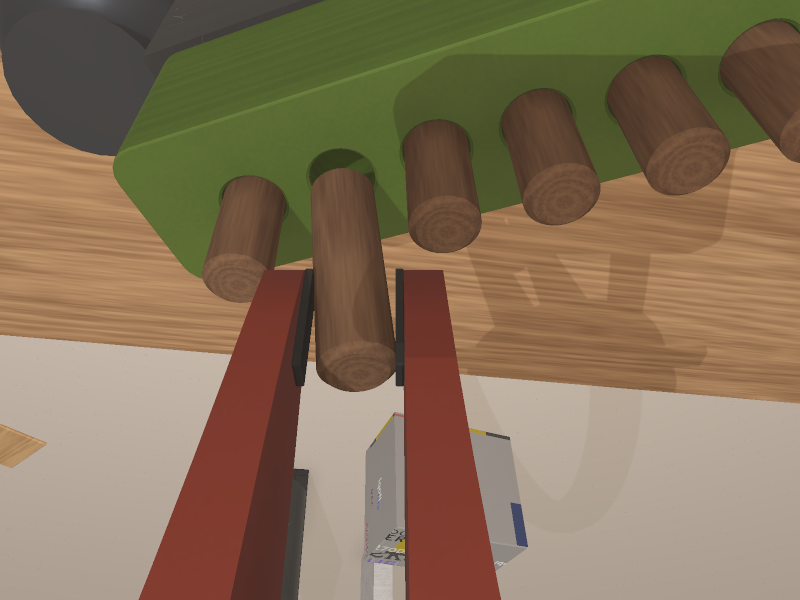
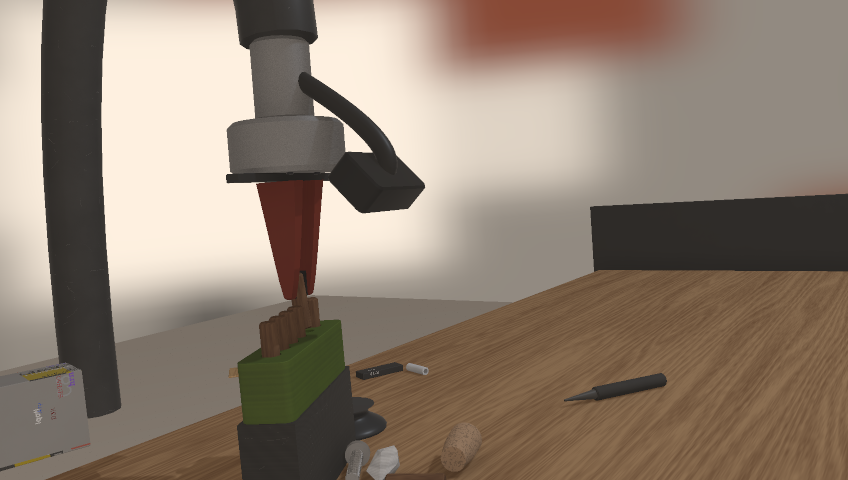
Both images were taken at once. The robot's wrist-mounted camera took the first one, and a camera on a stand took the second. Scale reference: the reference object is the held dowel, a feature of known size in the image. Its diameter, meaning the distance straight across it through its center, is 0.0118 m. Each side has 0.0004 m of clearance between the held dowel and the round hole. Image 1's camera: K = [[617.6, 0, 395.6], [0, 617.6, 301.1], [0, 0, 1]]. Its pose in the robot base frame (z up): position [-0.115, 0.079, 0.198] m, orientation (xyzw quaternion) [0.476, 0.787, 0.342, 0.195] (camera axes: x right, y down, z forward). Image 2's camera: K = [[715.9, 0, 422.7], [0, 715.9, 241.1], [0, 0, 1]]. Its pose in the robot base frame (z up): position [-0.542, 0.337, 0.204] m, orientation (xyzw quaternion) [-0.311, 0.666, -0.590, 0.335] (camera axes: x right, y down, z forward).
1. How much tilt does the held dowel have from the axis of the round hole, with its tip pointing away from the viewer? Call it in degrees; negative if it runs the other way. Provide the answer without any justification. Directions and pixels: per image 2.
3

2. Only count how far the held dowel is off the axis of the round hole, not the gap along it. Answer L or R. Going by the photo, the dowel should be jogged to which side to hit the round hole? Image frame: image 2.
R

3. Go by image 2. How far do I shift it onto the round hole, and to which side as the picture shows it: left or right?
0.6 mm to the right
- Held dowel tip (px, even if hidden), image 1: (342, 190)
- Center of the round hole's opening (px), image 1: (342, 179)
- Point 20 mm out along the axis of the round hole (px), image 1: (337, 250)
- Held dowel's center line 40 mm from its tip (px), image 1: (357, 362)
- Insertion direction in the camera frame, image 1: [-0.02, -0.72, 0.69]
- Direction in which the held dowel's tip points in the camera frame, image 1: [-0.11, -0.74, 0.66]
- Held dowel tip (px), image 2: (304, 327)
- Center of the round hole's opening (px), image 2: (305, 331)
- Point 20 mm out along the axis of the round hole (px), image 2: (303, 304)
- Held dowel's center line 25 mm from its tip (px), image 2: (298, 296)
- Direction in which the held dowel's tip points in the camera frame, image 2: [0.15, 0.98, 0.15]
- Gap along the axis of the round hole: 2.4 mm
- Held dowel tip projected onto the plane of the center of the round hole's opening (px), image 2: (304, 330)
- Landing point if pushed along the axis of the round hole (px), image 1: (342, 182)

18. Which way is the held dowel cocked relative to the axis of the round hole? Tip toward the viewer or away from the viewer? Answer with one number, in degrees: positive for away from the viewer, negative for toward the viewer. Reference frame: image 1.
-1
